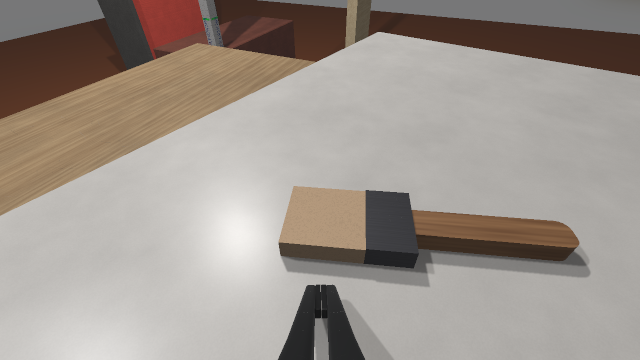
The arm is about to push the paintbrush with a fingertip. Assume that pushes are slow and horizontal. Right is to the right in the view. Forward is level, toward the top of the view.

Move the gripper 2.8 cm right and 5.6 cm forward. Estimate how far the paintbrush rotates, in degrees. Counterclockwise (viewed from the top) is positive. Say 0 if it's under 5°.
-22

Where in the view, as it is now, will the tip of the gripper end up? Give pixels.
(366, 202)

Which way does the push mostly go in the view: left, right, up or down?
up

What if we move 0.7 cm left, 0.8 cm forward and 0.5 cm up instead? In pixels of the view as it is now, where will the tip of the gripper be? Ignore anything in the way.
(307, 266)
